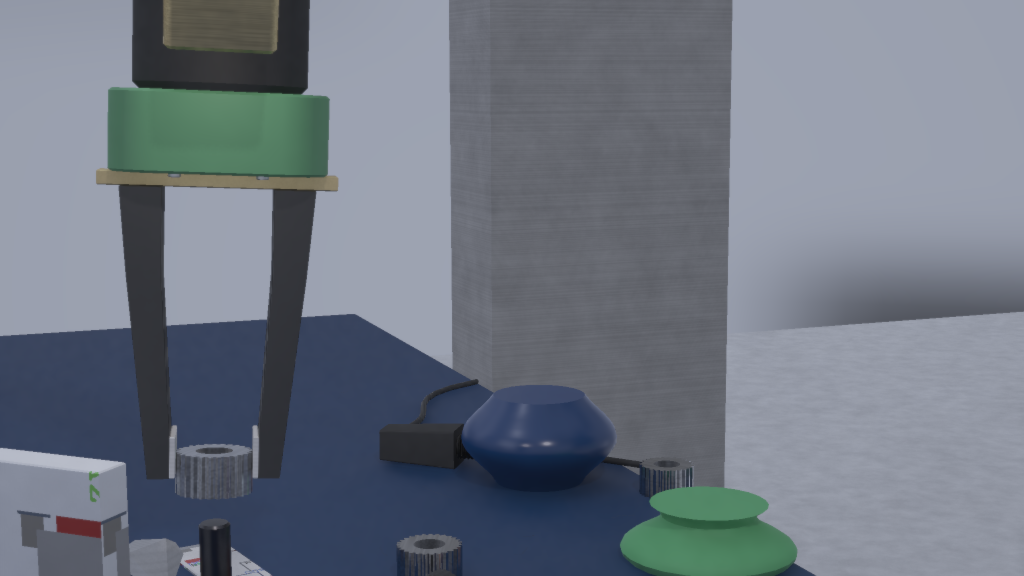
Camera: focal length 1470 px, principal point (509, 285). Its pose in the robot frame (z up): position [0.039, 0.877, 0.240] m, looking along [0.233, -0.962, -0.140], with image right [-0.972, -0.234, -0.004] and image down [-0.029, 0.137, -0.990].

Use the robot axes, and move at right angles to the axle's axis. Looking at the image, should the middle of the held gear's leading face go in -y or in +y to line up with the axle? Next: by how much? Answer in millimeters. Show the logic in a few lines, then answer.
Move right ≈ -0.2 mm, along [-0.90, -0.43, 0.00]
Move away from the camera ≈ -10.7 mm, along [0.43, -0.90, 0.00]
y: -0.2 × -0.43 + -10.7 × -0.9 = 9.7 mm
Answer: +y, 9.7 mm

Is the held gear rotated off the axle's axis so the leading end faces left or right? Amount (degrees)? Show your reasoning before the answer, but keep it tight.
Leading end at (213, 491)
10 mm back along its center line: (214, 467)
If it were straight, that would be at (213, 468)
The difference has a component of 1.0 px right
At about 2.45 px/mm, that's 1.0 / 2.45 = 0.4 mm
Its back end leans asin(0.4 / 10) = 2° that way, so its leading end points left
Answer: Left, 2°

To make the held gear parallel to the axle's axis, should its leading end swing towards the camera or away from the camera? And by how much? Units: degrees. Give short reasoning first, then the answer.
If it were straight, the held gear would be seen about 74° from end-on
It's seen about 78° from end-on
Its back end leans 78 - 74 = 4° away from the camera, so its leading end points towards the camera
Answer: Away, 4°

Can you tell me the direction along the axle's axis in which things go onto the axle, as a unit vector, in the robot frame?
[0.00, 0.00, -1.00]

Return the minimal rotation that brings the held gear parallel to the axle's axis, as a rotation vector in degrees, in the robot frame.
[-4, 1, 0]

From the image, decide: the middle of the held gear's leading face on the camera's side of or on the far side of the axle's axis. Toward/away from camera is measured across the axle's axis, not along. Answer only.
Far side

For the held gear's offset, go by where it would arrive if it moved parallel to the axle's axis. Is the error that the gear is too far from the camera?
Yes

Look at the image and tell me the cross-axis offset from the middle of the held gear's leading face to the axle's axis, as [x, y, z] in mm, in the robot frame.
[-4.4, 9.7, 0.0]
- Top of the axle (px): (214, 522)
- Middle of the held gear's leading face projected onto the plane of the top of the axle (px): (214, 514)
